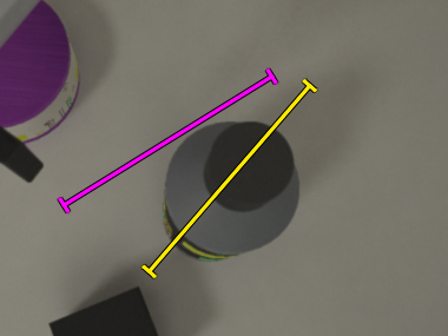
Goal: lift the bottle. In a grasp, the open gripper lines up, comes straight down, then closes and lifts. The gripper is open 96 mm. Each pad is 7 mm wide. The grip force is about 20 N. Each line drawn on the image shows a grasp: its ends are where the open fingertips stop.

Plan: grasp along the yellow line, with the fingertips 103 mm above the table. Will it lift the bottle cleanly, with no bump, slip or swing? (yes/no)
yes
